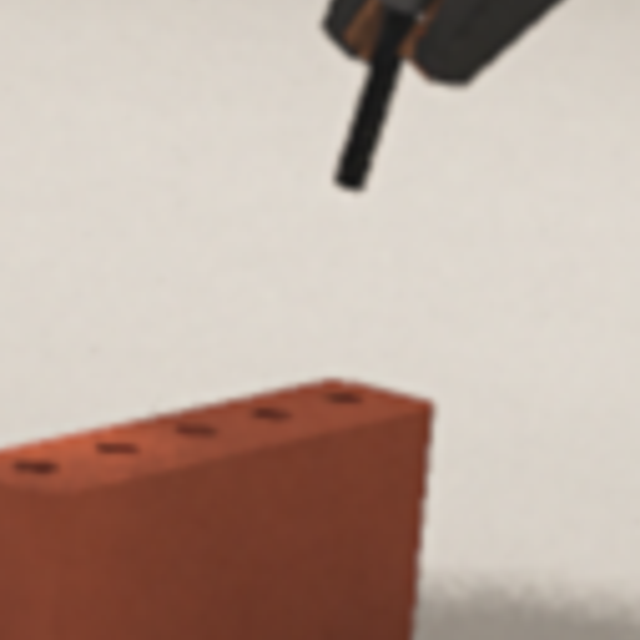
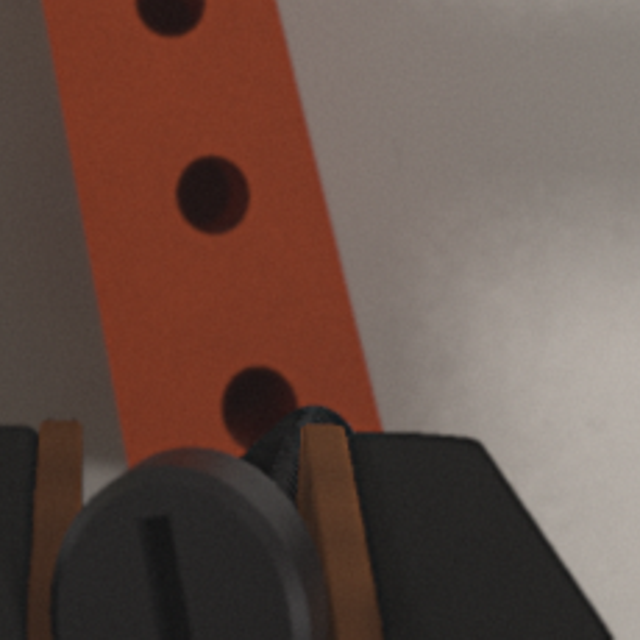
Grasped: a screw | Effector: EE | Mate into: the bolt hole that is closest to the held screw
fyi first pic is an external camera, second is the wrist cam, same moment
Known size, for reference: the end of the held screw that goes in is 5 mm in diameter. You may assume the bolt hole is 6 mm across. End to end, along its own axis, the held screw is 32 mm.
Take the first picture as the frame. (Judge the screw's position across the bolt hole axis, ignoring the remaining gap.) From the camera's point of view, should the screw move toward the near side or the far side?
Toward the far side.
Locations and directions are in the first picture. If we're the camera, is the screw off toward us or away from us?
toward us
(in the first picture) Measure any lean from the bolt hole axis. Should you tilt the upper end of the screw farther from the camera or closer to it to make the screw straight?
farther
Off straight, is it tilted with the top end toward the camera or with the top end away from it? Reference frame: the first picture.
Top toward
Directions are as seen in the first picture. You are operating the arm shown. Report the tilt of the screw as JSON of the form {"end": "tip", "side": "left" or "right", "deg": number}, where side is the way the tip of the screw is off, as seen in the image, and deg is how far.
{"end": "tip", "side": "left", "deg": 11}
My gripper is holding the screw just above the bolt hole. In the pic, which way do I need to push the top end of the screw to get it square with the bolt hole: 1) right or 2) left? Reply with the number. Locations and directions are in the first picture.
2
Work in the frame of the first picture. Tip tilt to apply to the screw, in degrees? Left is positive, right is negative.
-11°
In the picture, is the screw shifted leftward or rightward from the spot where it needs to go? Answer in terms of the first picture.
It's shifted leftward.
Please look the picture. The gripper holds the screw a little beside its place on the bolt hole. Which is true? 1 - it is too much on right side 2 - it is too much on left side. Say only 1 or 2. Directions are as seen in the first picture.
2
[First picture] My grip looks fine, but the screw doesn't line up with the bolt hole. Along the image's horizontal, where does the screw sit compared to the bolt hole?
To the left of it.
